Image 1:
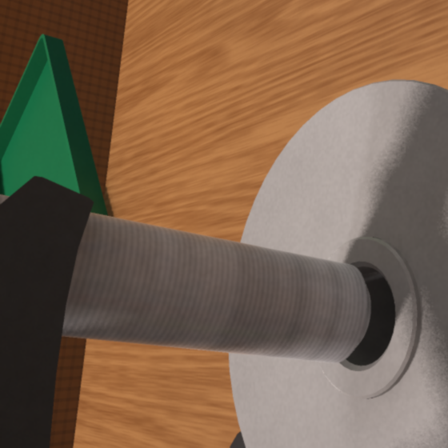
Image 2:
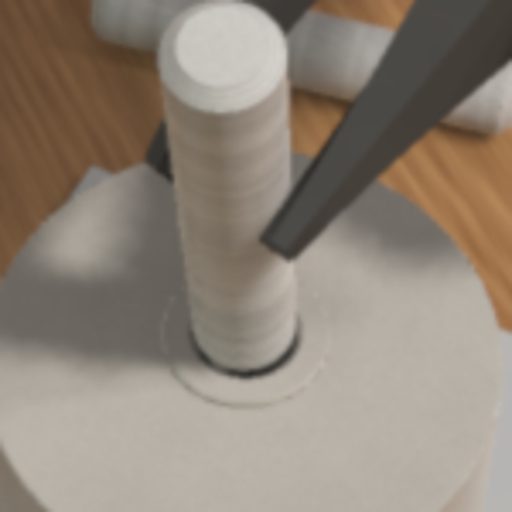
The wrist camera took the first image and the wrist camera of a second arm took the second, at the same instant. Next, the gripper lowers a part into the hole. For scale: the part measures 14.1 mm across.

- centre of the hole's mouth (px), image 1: (357, 315)
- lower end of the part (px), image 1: (351, 314)
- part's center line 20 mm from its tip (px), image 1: (223, 294)
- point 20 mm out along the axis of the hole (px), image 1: (241, 313)
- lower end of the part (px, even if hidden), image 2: (244, 327)
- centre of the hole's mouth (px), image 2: (245, 331)
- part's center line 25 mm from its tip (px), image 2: (238, 251)
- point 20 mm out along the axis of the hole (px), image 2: (246, 245)
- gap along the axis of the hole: 1 mm
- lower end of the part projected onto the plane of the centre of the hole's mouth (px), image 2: (244, 332)
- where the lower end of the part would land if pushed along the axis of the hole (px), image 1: (357, 314)

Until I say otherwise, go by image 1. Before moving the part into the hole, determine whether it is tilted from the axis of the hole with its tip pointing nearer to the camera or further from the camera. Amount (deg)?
nearer, 10 deg

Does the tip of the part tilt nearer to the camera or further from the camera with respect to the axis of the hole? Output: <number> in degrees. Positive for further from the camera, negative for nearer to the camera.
-10

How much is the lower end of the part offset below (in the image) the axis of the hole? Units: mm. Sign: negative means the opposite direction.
0

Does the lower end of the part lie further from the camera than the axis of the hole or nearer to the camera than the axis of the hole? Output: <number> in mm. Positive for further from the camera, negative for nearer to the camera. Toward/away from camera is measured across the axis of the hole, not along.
0

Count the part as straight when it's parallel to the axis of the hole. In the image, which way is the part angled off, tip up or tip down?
Tip down

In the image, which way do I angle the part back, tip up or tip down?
Tip up

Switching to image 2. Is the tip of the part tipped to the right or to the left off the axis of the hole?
right

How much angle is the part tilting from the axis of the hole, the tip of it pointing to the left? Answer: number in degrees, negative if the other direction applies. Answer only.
-2

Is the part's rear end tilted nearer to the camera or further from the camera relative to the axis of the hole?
nearer

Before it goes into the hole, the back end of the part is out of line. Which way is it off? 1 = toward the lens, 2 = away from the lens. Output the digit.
1
